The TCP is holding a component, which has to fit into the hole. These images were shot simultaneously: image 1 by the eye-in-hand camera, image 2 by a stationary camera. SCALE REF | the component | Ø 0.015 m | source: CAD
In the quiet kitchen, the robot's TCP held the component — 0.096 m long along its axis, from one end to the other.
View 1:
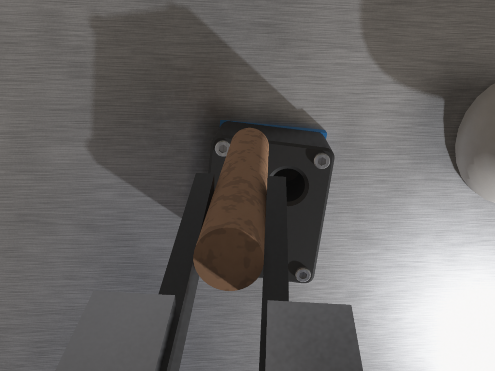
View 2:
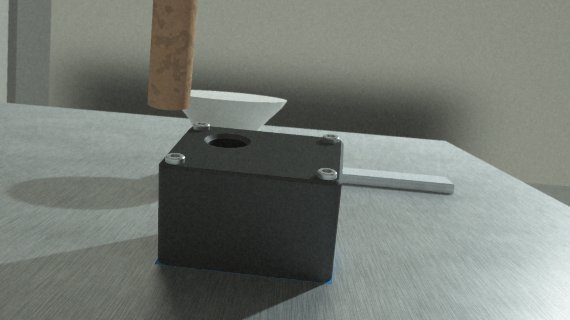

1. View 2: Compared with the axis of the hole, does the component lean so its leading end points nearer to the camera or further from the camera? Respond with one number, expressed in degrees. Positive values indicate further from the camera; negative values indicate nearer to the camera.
1

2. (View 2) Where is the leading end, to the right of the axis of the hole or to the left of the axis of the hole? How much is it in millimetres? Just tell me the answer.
22 mm left

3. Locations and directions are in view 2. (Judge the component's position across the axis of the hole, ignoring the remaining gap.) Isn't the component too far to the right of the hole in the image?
No

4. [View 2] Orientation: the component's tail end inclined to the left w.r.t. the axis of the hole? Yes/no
No

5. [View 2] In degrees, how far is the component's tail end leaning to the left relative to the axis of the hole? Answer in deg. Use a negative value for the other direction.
-3

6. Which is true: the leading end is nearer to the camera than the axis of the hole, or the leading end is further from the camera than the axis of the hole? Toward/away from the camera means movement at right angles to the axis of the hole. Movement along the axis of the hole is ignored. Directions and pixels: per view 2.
Nearer
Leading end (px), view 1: [249, 146]
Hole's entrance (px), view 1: [287, 186]
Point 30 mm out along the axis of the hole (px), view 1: [290, 208]
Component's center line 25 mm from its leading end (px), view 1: [246, 164]
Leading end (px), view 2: [168, 104]
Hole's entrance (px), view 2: [227, 140]
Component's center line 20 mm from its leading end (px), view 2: [172, 49]
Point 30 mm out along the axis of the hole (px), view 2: [231, 65]
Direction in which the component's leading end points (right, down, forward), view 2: [-0.12, 0.94, 0.33]
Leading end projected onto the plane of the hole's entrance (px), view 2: [168, 149]
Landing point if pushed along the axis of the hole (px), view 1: [251, 138]
